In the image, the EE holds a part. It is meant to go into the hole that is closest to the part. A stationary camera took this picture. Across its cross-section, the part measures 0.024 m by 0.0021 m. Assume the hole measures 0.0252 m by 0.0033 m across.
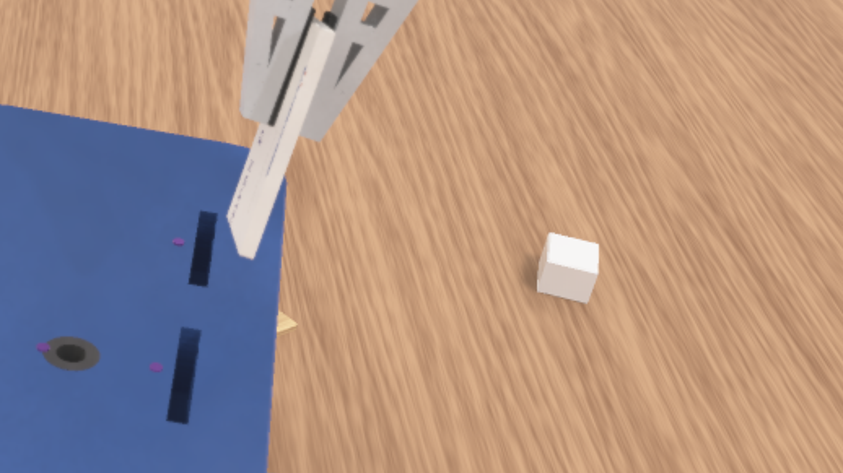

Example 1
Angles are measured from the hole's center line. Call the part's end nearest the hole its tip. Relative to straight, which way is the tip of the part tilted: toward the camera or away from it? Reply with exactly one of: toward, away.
toward
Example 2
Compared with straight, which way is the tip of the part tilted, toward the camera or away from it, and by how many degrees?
Toward the camera, 19.0°
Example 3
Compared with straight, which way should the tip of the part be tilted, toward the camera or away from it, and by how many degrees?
Away from the camera, 19.0°
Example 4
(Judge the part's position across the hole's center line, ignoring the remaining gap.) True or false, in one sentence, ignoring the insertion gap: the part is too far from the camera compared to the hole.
False, it is not too far from the camera.
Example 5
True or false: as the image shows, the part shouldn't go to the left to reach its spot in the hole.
False
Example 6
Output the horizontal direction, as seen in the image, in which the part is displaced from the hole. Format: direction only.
right
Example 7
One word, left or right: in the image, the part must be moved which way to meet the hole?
left
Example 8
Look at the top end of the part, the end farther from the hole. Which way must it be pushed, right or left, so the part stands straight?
Left
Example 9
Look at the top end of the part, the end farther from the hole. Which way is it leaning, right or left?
Right
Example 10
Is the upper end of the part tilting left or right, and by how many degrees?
Right, 8.5 degrees
